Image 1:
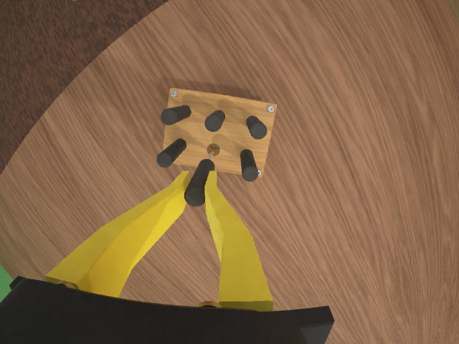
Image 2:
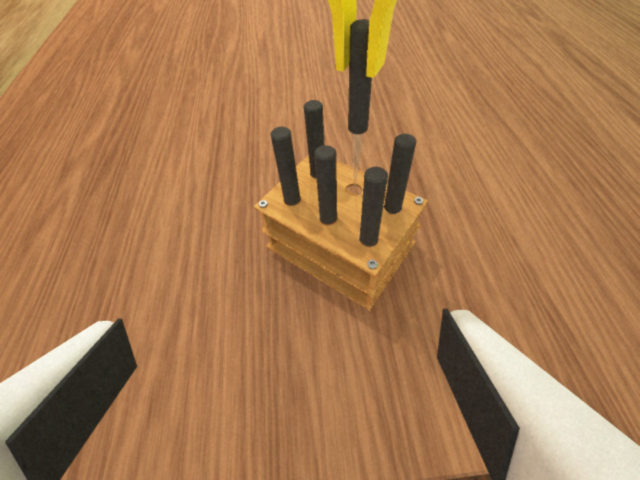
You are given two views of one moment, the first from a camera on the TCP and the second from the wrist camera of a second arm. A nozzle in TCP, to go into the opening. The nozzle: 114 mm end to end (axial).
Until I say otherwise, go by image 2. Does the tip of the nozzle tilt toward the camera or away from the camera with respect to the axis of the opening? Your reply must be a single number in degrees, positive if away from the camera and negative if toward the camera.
0
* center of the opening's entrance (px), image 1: x=213, y=149
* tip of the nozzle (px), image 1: x=212, y=151
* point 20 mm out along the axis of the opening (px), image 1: x=211, y=154
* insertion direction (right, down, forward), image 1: [-0.01, -0.30, 0.96]
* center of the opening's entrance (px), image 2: x=353, y=189
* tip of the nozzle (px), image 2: x=355, y=187
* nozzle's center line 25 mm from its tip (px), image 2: x=356, y=162
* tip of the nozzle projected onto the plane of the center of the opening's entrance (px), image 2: x=355, y=188
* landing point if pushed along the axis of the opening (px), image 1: x=212, y=151
